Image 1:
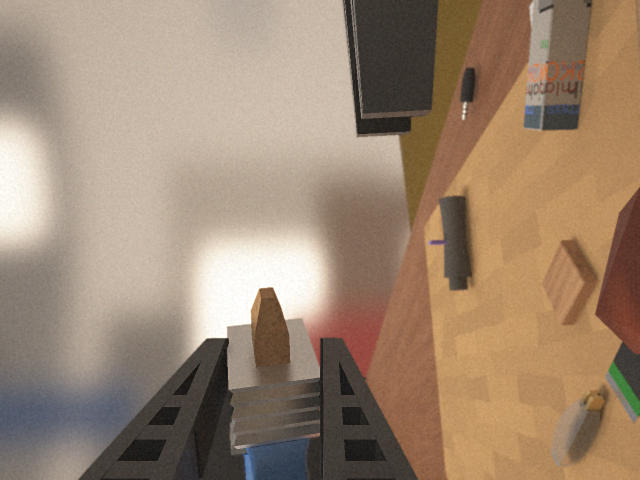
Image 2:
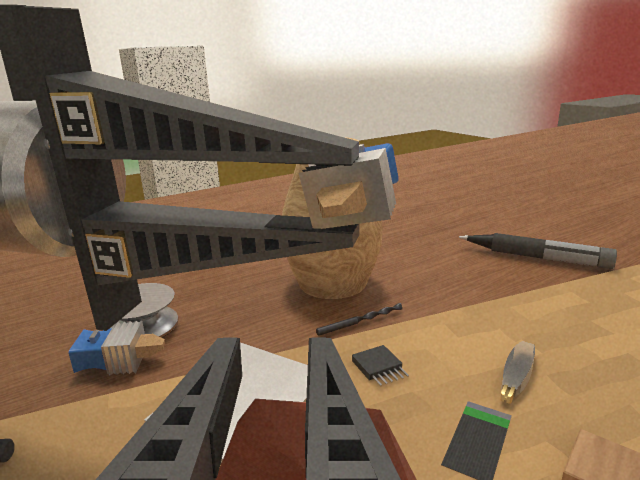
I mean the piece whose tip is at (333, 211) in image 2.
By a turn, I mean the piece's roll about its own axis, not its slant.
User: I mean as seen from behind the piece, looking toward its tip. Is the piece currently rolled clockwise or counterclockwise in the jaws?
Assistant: clockwise
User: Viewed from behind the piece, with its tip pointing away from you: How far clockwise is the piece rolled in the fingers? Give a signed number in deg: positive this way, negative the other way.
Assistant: 12
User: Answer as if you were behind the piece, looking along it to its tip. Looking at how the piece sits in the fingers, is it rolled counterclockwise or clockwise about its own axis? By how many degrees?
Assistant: clockwise, 12 deg
